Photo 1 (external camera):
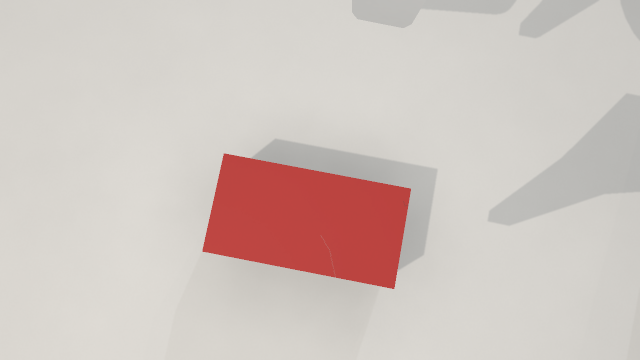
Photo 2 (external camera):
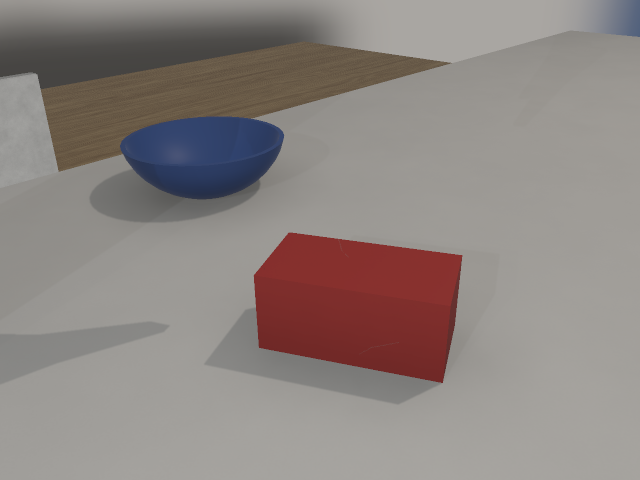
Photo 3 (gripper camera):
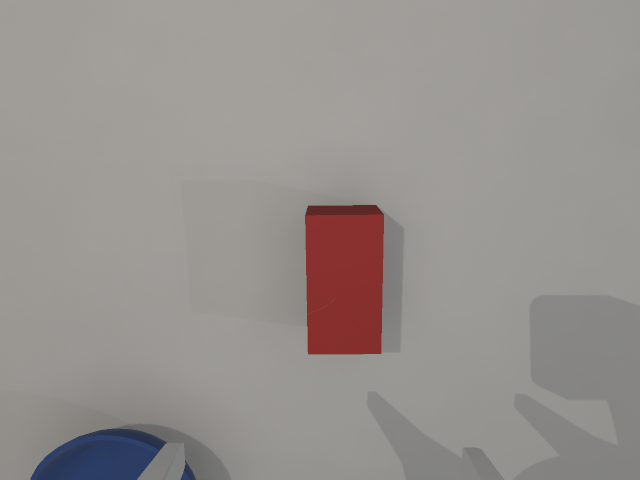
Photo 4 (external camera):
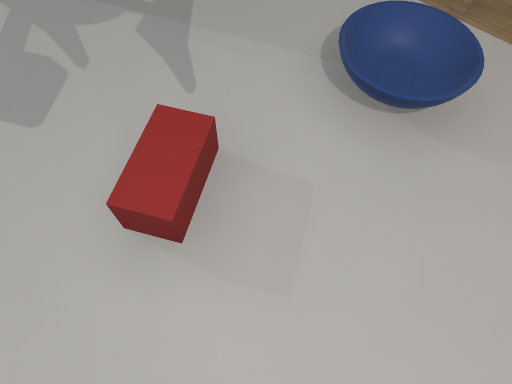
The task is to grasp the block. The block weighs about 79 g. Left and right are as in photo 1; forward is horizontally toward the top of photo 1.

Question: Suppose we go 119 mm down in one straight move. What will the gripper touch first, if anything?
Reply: Nothing
